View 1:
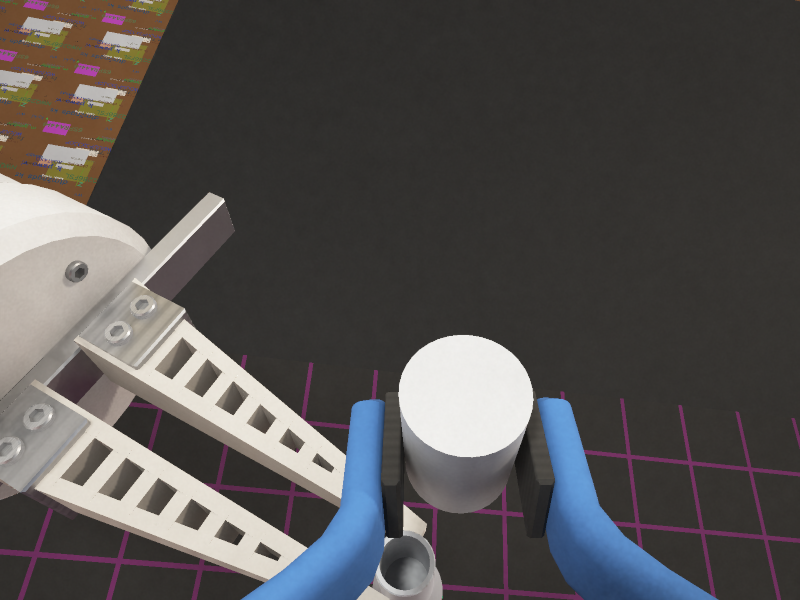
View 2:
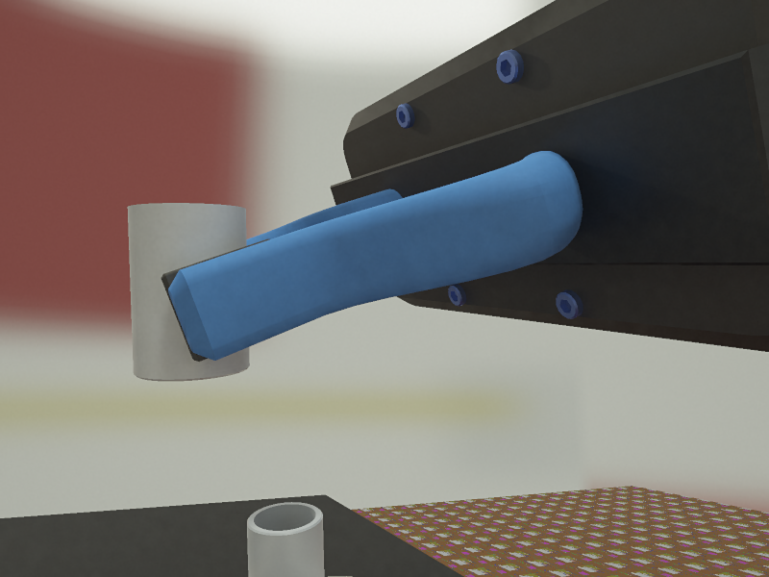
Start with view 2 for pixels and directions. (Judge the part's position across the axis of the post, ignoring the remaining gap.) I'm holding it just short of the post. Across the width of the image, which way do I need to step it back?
To the right.
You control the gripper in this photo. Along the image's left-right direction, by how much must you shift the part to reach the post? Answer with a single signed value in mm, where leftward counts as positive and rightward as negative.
-12.5 mm
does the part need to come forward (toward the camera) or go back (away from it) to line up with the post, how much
forward, 6.2 mm
